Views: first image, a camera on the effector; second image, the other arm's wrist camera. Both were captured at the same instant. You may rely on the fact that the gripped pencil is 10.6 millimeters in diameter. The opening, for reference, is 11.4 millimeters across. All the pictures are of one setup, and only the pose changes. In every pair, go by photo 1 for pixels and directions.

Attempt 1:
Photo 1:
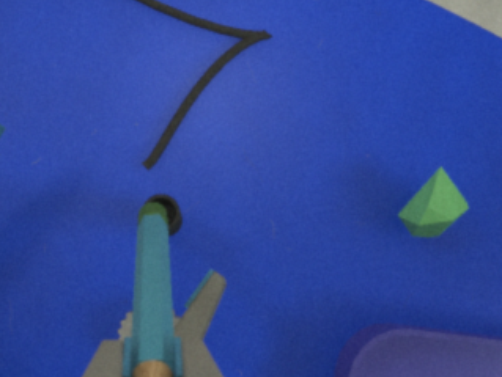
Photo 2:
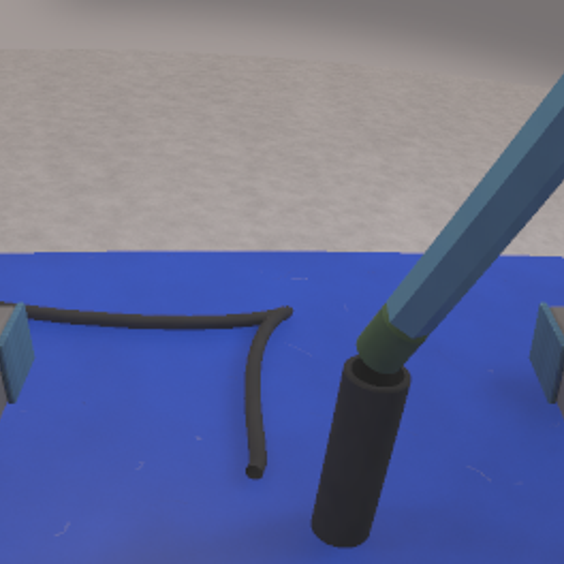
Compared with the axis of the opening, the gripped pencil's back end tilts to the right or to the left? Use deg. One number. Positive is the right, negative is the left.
3.4
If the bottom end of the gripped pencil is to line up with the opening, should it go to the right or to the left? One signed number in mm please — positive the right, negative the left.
3
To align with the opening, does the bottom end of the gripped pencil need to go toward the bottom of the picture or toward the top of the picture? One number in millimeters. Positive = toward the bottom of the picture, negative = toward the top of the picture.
-1
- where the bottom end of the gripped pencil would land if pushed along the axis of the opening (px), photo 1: [153, 216]

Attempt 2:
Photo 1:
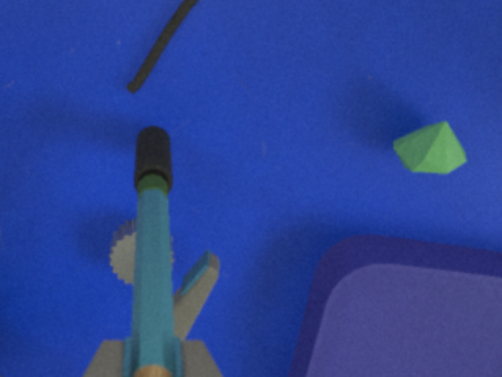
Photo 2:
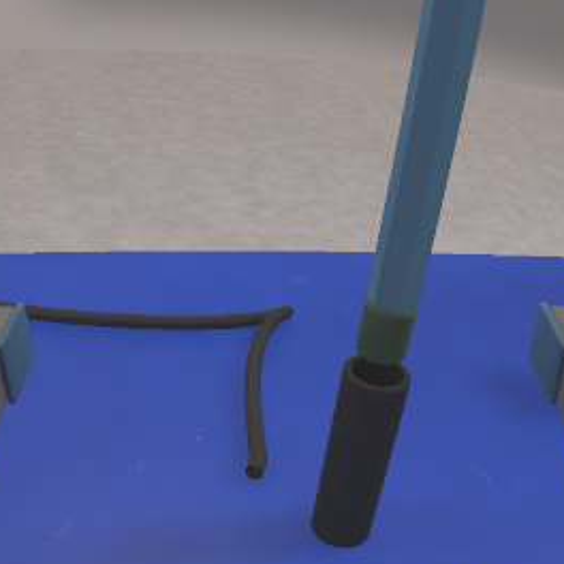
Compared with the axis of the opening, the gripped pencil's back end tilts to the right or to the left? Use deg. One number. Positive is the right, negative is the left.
0.0
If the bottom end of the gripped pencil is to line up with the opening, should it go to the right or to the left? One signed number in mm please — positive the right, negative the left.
0
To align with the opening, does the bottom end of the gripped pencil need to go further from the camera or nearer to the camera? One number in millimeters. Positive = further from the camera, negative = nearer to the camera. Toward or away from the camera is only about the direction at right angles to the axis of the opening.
0
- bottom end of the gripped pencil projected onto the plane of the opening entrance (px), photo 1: [152, 182]

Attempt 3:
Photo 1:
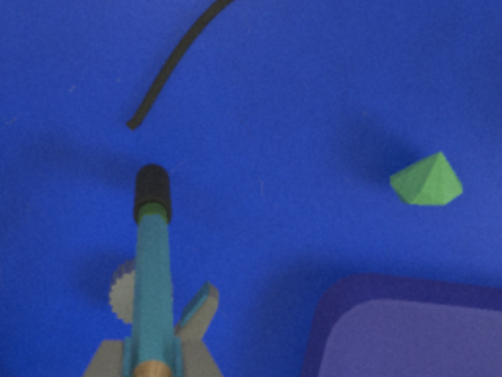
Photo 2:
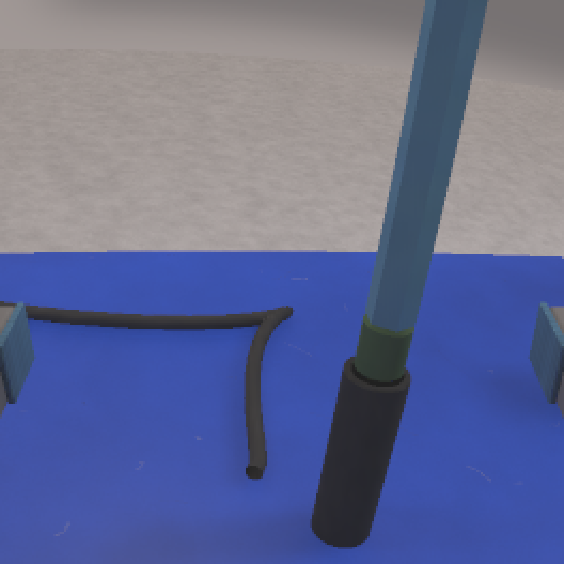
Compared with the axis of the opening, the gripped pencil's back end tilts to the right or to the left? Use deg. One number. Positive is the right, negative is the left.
0.0
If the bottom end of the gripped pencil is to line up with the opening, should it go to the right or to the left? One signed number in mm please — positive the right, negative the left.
0
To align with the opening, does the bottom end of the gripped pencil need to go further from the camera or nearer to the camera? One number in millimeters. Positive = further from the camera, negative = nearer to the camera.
0
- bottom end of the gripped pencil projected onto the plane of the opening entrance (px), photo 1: [152, 214]

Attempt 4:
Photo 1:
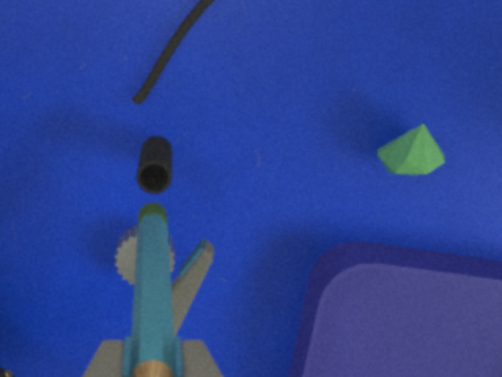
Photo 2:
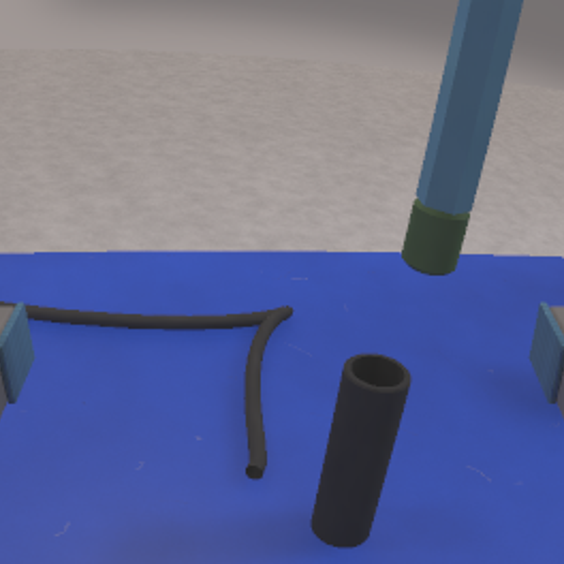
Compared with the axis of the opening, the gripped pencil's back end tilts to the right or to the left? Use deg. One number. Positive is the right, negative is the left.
1.6
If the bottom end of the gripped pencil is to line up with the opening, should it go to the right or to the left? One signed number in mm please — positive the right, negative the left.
-1
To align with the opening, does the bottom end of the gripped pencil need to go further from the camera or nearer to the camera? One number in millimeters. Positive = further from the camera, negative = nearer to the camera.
-6
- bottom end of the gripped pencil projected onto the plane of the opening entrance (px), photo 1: [154, 192]

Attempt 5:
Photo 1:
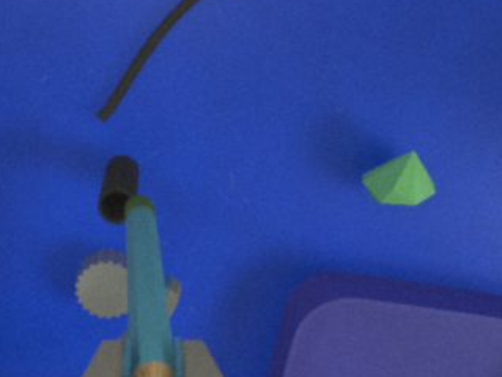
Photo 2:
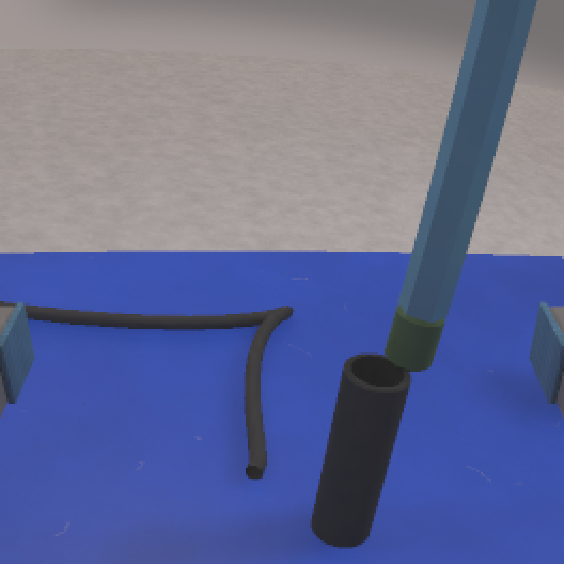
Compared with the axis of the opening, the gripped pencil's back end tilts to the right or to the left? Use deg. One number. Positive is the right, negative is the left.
2.8
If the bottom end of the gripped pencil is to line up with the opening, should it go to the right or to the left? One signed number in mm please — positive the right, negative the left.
-8
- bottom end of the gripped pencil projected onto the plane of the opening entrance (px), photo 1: [139, 207]

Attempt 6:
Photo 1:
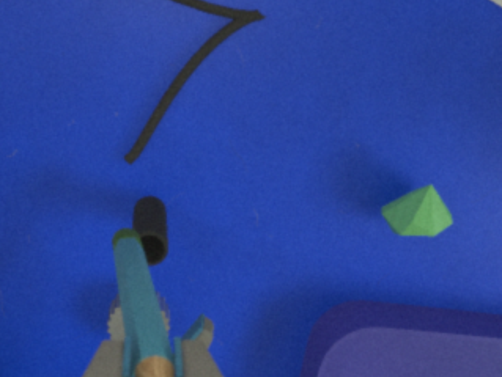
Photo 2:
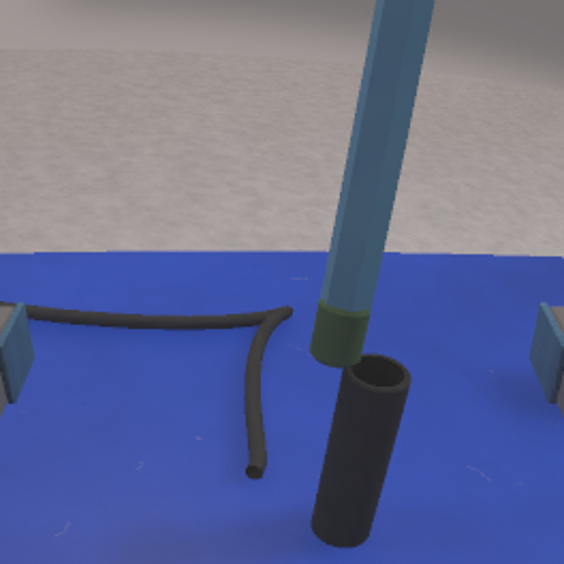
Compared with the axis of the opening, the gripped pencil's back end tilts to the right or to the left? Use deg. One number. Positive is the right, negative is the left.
5.3
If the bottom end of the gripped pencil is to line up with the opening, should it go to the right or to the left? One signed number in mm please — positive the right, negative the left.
9
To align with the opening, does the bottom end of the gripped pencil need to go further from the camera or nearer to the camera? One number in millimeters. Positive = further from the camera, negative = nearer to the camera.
4
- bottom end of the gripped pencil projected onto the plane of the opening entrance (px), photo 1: [126, 238]
